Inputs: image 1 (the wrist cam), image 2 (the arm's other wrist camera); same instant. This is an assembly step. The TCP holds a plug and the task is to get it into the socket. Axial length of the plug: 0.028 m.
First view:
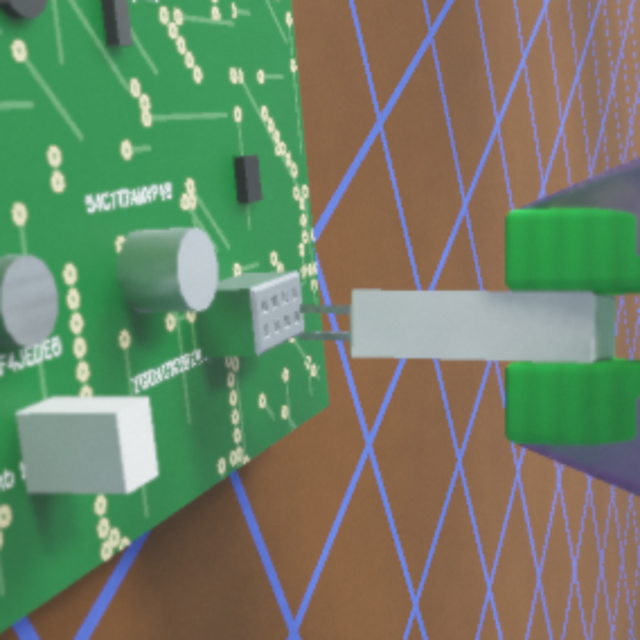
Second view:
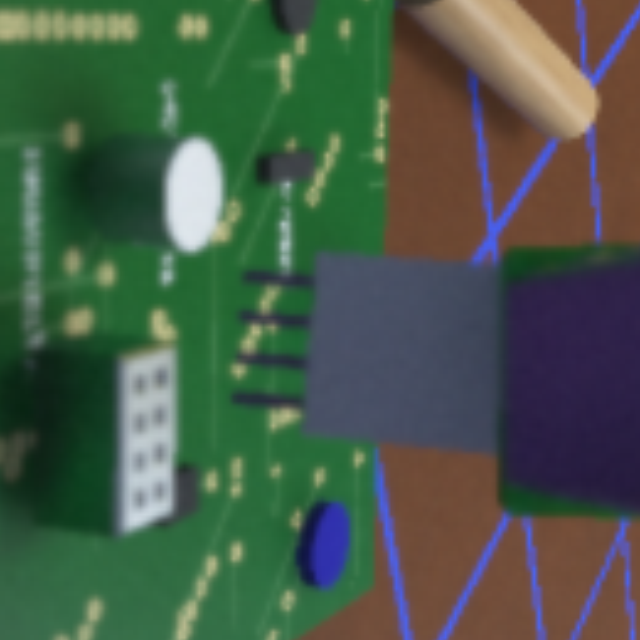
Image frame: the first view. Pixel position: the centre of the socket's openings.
(281, 311)
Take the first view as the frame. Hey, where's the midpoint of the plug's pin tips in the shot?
(317, 322)
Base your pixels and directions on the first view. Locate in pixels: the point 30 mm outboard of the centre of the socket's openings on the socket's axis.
(565, 304)
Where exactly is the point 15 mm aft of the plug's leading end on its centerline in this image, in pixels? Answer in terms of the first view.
(466, 325)
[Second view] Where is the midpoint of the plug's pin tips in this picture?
(250, 337)
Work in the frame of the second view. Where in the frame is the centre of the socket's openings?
(150, 438)
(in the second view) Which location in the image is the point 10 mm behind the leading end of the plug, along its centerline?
(393, 350)
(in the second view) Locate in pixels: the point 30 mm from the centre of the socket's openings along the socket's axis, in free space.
(588, 498)
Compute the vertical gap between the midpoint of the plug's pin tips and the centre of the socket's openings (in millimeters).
7.0
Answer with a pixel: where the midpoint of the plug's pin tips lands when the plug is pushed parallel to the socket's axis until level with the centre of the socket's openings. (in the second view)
(152, 326)
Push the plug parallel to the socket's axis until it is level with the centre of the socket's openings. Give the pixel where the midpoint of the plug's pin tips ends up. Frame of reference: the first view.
(250, 324)
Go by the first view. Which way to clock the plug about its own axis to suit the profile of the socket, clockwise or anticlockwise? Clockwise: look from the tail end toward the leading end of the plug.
anticlockwise
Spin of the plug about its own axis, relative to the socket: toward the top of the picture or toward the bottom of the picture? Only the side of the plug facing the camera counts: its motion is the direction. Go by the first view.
up
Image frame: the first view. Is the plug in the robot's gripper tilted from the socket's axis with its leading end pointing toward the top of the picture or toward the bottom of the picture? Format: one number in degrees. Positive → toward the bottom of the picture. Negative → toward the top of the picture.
-2
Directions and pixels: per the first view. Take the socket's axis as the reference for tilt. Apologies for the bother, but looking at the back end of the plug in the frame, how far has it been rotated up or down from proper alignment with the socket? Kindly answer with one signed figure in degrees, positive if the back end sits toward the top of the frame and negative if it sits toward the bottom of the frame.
-2°
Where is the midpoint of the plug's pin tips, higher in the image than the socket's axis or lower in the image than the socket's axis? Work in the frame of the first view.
lower
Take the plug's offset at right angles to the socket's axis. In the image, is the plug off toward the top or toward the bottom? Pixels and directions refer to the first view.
Bottom
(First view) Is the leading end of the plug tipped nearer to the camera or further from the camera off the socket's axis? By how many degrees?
2° further
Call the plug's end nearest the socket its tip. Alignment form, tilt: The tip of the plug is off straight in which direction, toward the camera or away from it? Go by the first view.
The tip is off straight by 2° away from the camera.
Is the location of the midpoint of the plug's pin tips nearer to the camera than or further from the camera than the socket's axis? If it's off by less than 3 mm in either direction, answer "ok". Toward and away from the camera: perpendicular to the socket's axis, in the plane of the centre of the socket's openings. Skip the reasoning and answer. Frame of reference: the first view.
nearer
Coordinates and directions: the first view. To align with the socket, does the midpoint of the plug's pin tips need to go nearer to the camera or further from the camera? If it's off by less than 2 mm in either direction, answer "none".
further
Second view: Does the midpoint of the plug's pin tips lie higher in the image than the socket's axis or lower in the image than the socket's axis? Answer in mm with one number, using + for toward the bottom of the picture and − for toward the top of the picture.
-7.2
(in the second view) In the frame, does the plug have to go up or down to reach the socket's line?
It has to go down in the frame.
